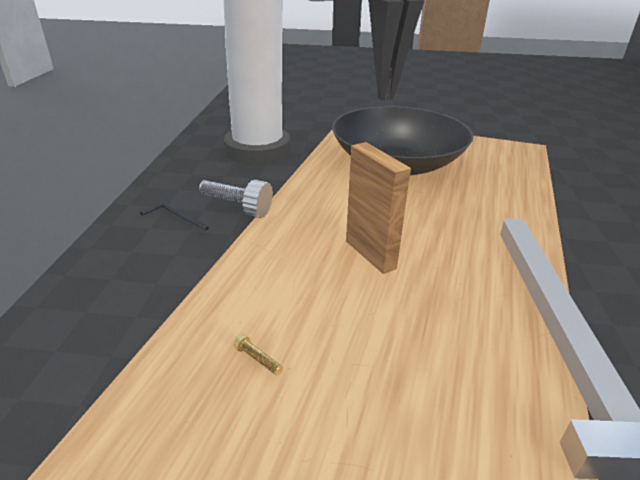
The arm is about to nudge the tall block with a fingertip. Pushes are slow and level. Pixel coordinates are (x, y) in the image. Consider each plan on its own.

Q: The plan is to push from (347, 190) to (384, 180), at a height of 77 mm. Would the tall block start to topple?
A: Yes

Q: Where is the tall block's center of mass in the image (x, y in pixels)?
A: (374, 208)

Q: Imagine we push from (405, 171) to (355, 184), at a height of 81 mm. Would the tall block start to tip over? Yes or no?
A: Yes
